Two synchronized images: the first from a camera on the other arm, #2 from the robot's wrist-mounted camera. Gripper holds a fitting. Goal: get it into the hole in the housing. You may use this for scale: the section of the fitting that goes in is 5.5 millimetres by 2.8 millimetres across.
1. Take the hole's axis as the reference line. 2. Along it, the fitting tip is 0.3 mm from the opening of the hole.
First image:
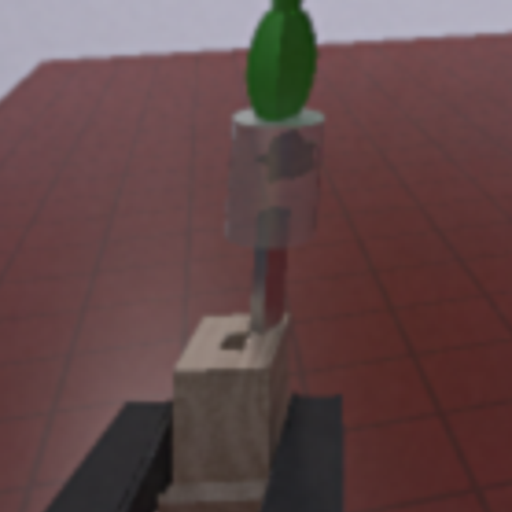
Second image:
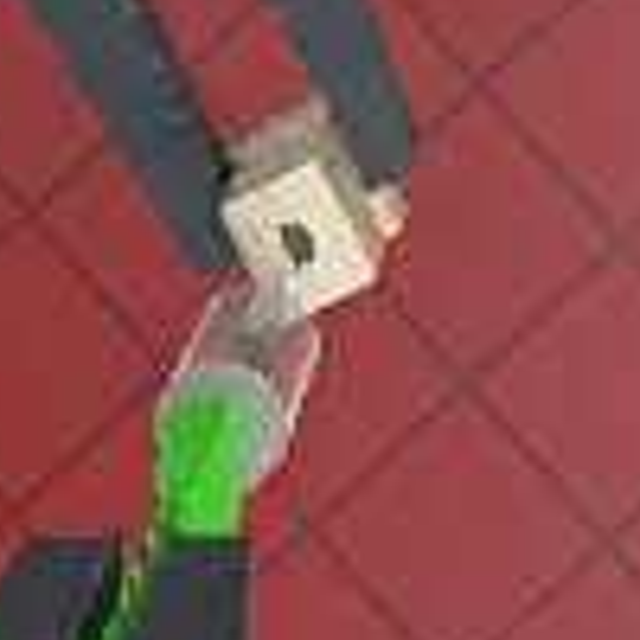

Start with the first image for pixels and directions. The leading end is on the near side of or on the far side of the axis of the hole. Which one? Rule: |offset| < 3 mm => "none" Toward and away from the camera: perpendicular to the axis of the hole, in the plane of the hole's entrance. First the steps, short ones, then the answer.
The first image: leading end at (264, 327), hole at (235, 340)
The second image: leading end at (282, 282), hole at (297, 244)
Let g be the gap along the axis, d the offset away from the first image's camera, and s the offset to the right in the first image
s ≈ 4.2 mm
In the first image it looks 1.2 mm out along the axis: 0.91 g + 0.41 d - 0.01 s = 1.2
In the second image it looks -0.3 mm across the axis (right is positive): 0.85 d - 0.53 s = -0.3
Solving: g = 0.3 mm, d = 2.3 mm
Answer: none
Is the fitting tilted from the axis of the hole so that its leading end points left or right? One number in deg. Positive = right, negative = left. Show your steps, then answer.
Leading end at (264, 327)
30 mm back along its center line: (278, 119)
If it were straight, that would be at (264, 119)
The difference has a component of 14.1 px right
At about 6.74 px/mm, that's 14.1 / 6.74 = 2.1 mm
Its back end leans asin(2.1 / 30) = 4° that way, so its leading end points left
Answer: -4
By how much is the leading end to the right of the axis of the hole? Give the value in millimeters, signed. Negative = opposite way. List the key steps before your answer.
Leading end at (264, 327), hole at (235, 340)
Gap along the axis ≈ 0.3 mm
Pushed straight in, it lands at (264, 329)
Its miss has a component of 29.6 px right
Scale that way ≈ 7.06 px/mm
Offset = 29.6 / 7.06 = 4.2 mm
Answer: 4.2
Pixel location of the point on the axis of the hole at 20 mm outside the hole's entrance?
(235, 197)
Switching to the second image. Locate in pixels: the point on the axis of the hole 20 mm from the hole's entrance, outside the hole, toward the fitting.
(271, 320)
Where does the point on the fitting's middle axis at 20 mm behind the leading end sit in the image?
(244, 372)
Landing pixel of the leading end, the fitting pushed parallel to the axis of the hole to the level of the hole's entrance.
(282, 281)
